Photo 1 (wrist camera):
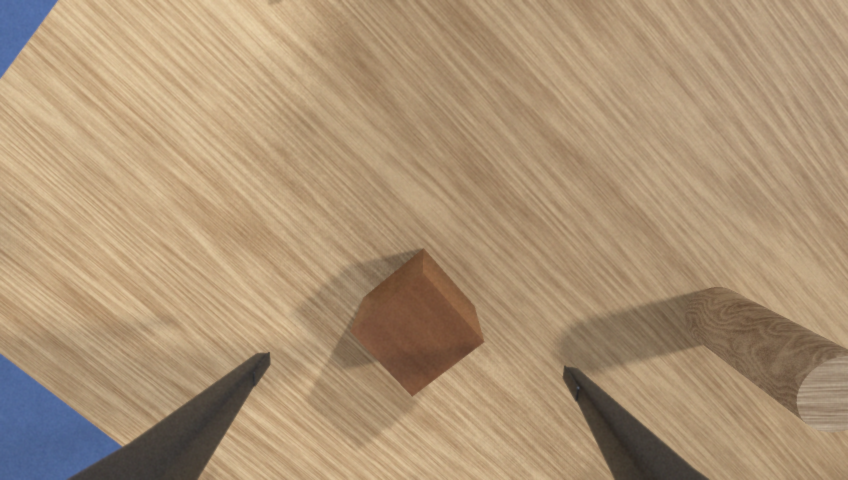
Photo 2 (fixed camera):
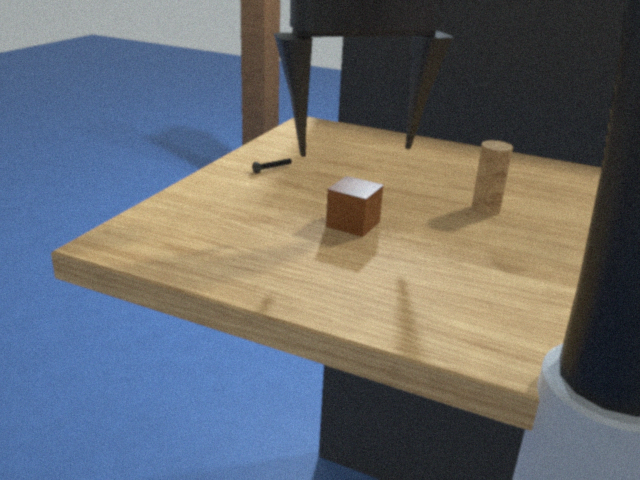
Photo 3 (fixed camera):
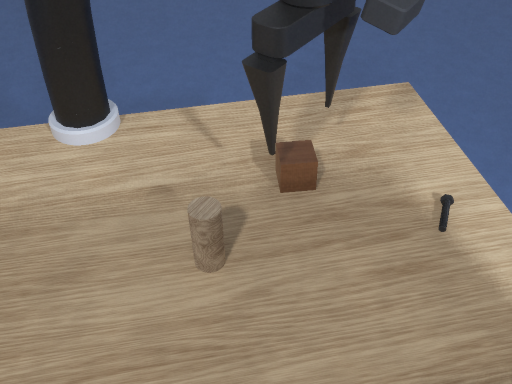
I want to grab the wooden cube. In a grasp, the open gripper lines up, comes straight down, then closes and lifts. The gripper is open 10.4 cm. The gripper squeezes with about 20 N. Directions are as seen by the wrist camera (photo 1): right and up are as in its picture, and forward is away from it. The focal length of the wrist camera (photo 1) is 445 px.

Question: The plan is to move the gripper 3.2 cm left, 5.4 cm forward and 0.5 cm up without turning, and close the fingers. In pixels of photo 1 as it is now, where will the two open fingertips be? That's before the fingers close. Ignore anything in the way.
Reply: [241, 316] and [460, 327]

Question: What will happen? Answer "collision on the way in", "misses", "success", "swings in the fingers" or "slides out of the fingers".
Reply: collision on the way in
